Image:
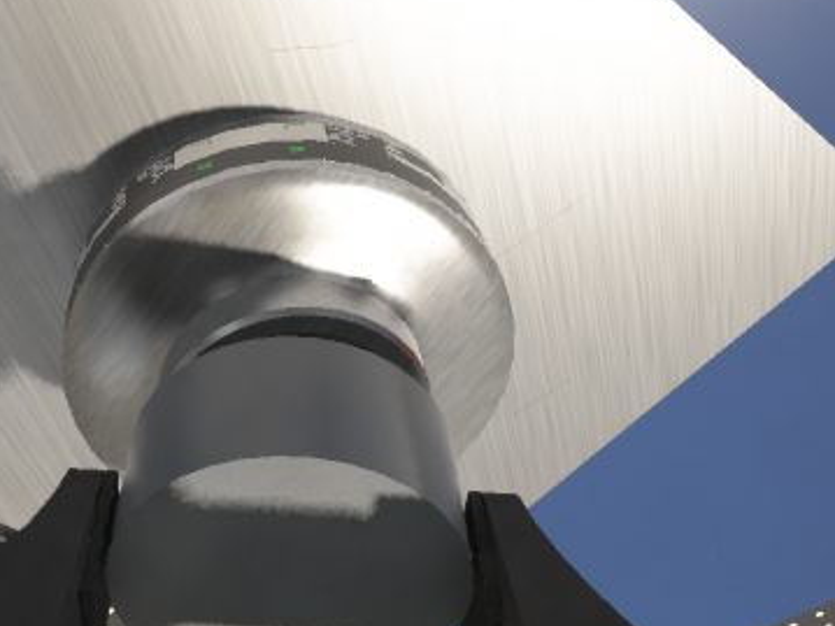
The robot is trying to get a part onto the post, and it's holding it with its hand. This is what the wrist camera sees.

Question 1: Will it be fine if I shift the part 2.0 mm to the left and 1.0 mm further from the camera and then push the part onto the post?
No. That move goes the wrong way. Swing the part's tail end 5.9° to the right, pivoting on its leading end. Move the part 2.0 mm to the right and 1.0 mm further from the camera. Then slide it straight on.

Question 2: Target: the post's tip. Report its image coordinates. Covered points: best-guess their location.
[295, 424]

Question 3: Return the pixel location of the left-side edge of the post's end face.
[166, 441]

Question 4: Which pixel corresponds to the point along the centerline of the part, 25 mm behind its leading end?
[287, 579]

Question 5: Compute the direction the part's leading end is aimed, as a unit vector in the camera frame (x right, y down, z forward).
[0.06, -0.65, 0.76]

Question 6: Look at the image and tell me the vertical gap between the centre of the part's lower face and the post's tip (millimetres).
11.6 mm

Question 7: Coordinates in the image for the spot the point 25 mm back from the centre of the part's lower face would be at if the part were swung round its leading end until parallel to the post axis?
[304, 579]

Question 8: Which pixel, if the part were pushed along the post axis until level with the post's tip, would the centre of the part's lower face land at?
[284, 421]
